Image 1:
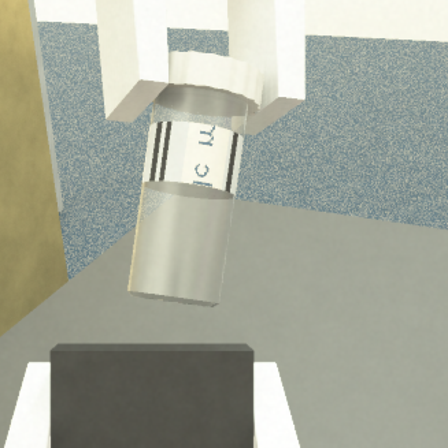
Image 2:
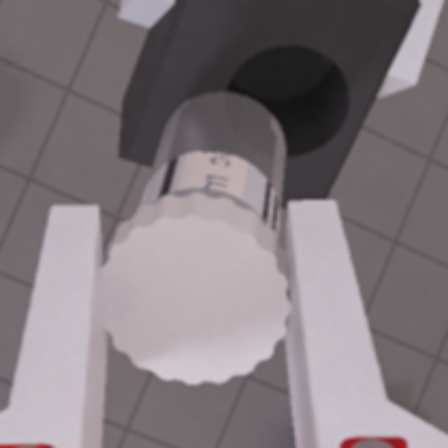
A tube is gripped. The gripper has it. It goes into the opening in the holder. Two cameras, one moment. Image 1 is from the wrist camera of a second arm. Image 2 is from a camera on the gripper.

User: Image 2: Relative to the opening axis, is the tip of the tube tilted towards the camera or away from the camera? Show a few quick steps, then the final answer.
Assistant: If it were straight, the tube would be seen about 29° from end-on
It's seen about 24° from end-on
Its tail end leans 29 - 24 = 5° towards the camera, so its tip points away from the camera
Final answer: Away
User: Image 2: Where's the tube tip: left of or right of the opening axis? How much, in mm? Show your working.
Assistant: Tip at (223, 147), opening at (287, 102)
Gap along the axis ≈ 9.2 mm
Pushed straight in, it lands at (222, 121)
Its miss has a component of 66.6 px left
Scale that way ≈ 5.98 px/mm
Offset = 66.6 / 5.98 = 11.1 mm
Final answer: 11.1 mm left
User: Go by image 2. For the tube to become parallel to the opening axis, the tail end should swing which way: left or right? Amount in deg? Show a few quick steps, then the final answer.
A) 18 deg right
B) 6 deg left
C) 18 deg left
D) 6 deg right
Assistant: Tip at (223, 147)
30 mm back along its center line: (206, 233)
If it were straight, that would be at (230, 250)
The difference has a component of 21.4 px left
At about 7.05 px/mm, that's 21.4 / 7.05 = 3.0 mm
Its tail end leans asin(3.0 / 30) = 6° that way, so its tip points right
Final answer: D
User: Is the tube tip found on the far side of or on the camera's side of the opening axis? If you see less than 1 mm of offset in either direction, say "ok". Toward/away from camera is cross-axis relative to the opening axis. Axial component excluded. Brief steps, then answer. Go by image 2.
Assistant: Image 2: tip at (223, 147), opening at (287, 102)
Image 1: tip at (172, 301), opening at (130, 343)
Let g be the gap along the axis, d the offset away from image 2's camera, and s the offset to the right in image 2
s ≈ -11.1 mm
In image 2 it looks 5.5 mm out along the axis: 0.46 g + 0.88 d + 0.05 s = 5.5
In image 1 it looks 9.2 mm out along the axis: 1.0 g = 9.2
Solving: g = 9.2 mm, d = 2.1 mm
Final answer: Far side
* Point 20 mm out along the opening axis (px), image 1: (130, 248)
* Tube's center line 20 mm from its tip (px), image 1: (185, 209)
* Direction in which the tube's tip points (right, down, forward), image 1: [-0.14, 0.98, 0.10]
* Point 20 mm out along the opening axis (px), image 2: (296, 162)
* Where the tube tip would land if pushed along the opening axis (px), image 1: (172, 343)
